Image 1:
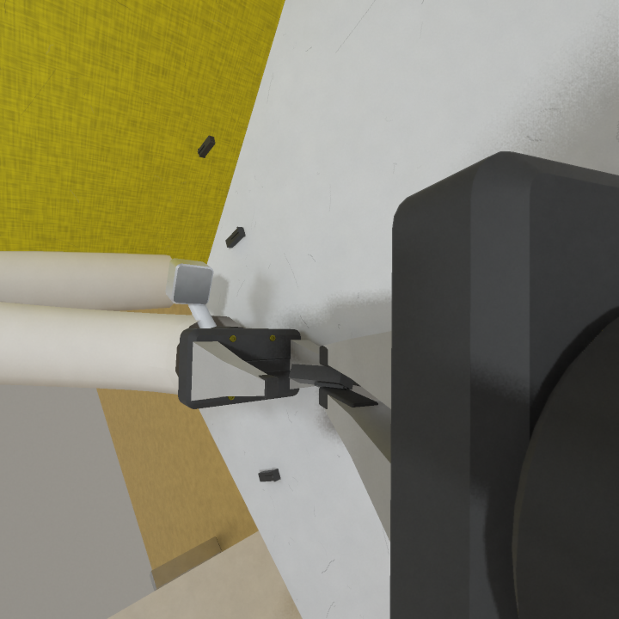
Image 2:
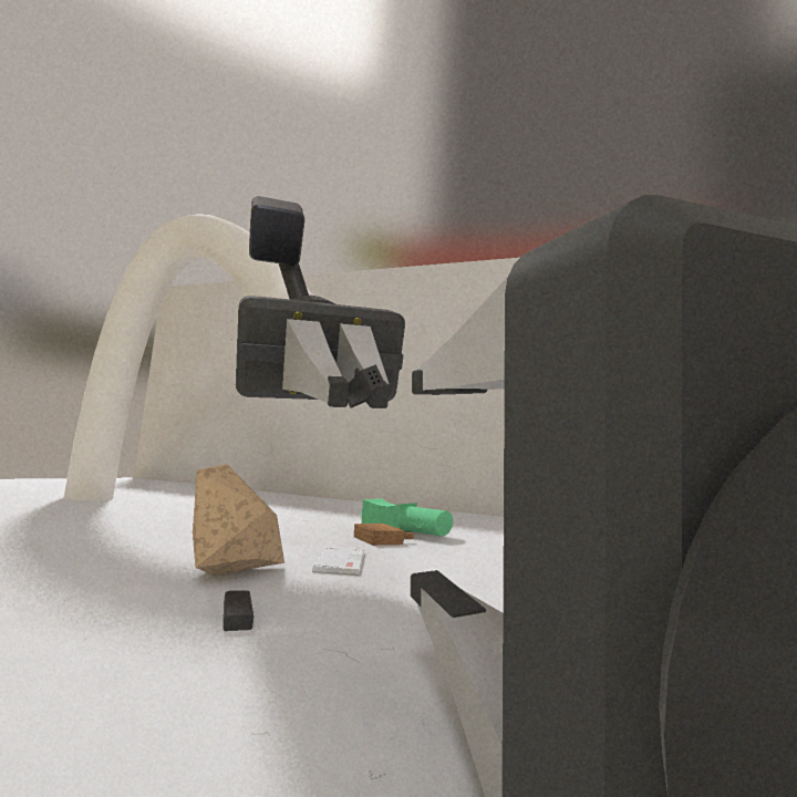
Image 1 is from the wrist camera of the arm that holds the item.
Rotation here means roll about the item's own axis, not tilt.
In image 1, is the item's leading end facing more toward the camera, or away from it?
Away
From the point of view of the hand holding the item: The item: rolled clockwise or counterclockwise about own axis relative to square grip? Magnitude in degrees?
Clockwise, 25 degrees
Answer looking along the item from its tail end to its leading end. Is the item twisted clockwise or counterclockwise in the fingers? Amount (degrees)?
Clockwise, 25 degrees
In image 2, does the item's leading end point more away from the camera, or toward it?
Toward
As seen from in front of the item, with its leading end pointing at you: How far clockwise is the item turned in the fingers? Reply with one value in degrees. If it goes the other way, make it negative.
-25
